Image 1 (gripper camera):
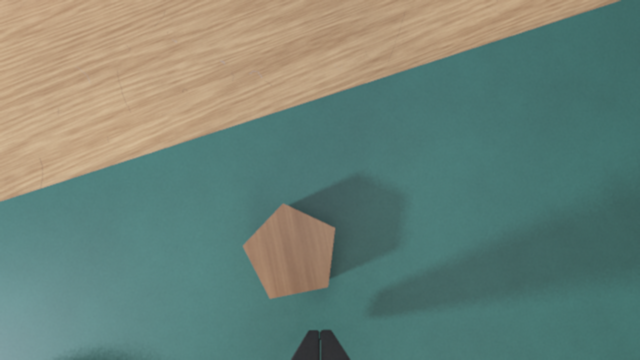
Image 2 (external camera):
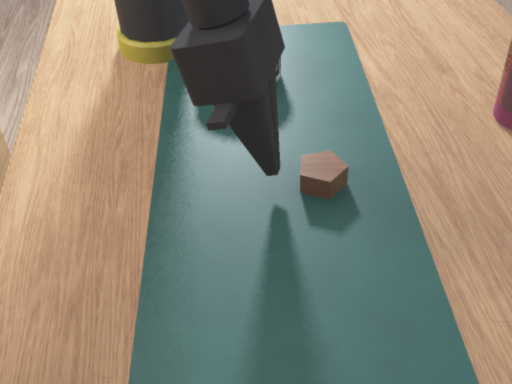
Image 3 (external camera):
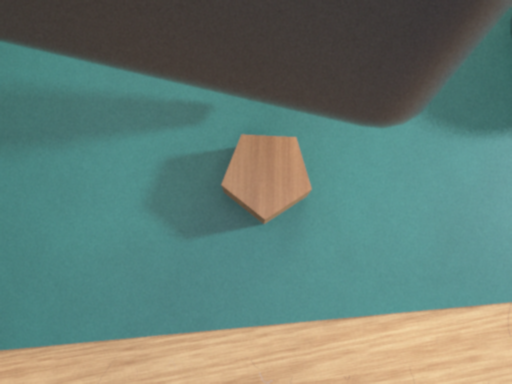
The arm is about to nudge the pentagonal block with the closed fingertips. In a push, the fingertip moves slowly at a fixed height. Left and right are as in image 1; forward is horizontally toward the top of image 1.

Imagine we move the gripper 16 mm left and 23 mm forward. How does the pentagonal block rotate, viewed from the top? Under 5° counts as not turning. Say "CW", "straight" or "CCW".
CW

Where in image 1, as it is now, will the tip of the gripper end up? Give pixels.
(283, 282)

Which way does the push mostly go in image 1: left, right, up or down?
up

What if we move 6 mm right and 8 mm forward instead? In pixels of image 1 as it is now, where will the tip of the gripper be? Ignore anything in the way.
(334, 319)

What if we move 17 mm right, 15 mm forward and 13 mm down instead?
(356, 295)

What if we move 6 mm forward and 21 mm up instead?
(320, 341)

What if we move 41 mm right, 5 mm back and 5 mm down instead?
(415, 348)
